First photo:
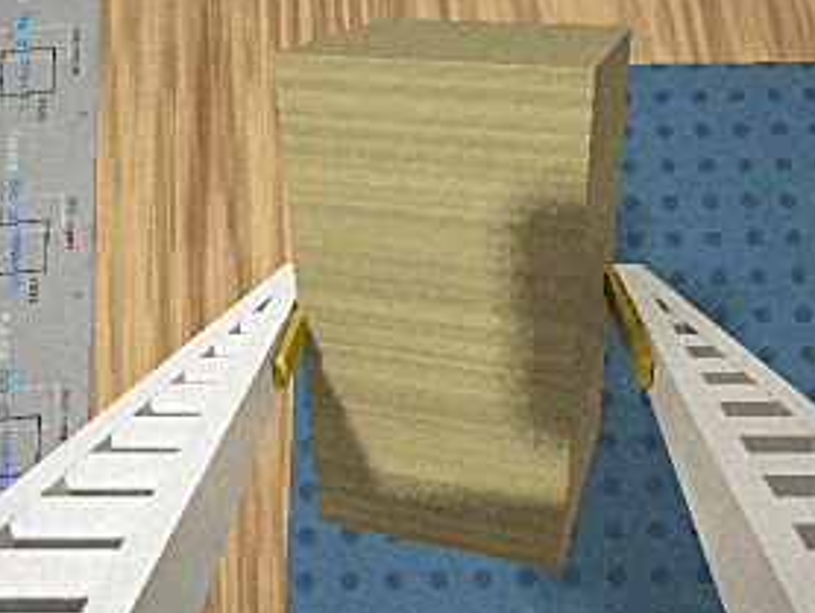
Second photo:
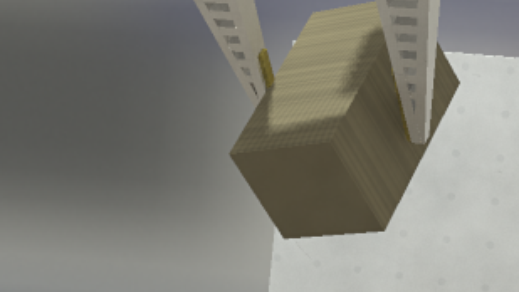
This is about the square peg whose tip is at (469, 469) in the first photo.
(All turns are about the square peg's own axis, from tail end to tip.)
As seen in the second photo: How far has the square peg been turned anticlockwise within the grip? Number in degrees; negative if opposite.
17

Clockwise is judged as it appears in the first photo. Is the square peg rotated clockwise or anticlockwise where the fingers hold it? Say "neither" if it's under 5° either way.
Clockwise

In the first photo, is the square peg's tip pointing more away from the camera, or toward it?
Away
